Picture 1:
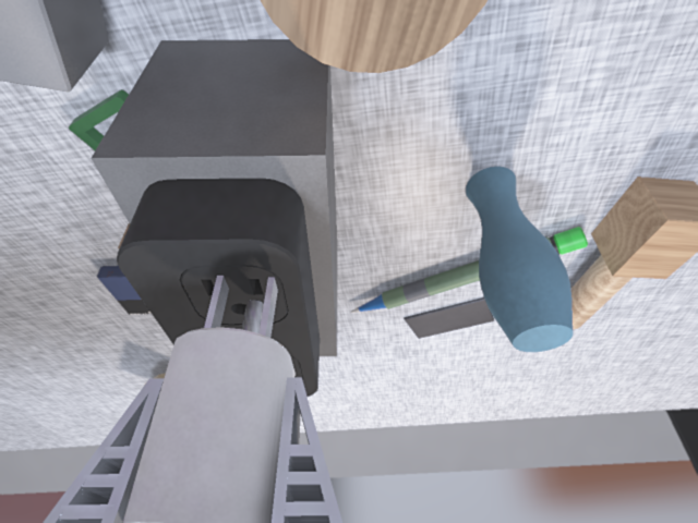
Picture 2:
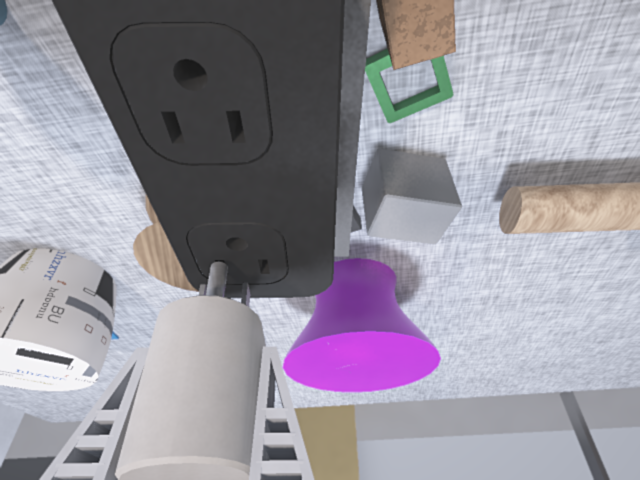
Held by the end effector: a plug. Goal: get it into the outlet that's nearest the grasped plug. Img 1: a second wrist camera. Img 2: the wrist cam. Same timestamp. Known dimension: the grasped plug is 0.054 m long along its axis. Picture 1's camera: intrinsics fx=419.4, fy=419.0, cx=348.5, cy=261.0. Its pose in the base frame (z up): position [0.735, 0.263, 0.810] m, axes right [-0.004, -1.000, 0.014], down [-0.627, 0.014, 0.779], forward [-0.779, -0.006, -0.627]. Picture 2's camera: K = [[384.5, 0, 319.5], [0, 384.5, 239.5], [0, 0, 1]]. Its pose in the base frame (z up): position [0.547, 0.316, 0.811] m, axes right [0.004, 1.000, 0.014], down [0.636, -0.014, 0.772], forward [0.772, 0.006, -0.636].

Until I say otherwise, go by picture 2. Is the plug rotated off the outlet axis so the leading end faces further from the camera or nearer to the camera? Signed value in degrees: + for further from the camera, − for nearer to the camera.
4.9
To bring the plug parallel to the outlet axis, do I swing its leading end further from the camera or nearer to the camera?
Nearer
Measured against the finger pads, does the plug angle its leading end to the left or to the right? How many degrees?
2.6 deg left
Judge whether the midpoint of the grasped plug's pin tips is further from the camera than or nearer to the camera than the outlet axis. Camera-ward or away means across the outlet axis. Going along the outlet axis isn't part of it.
Further
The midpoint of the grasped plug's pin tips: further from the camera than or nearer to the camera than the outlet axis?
Further
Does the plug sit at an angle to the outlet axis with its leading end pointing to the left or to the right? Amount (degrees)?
1.5 deg left
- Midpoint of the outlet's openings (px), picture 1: x=236, y=297
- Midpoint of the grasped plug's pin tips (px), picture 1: x=252, y=292
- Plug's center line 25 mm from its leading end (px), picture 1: x=234, y=385
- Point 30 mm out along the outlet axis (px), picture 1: x=217, y=403
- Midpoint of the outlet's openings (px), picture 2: x=240, y=256
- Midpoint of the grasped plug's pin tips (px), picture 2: x=223, y=278
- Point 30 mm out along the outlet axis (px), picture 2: x=225, y=356
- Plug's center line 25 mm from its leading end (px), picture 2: x=212, y=356
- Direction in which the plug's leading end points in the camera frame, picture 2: [-0.06, -0.72, 0.69]
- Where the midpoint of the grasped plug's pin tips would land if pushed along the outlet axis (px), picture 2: x=224, y=270
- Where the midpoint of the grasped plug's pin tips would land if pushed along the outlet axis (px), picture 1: x=253, y=283
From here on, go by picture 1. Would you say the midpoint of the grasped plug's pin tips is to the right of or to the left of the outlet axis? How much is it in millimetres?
3.7 mm right
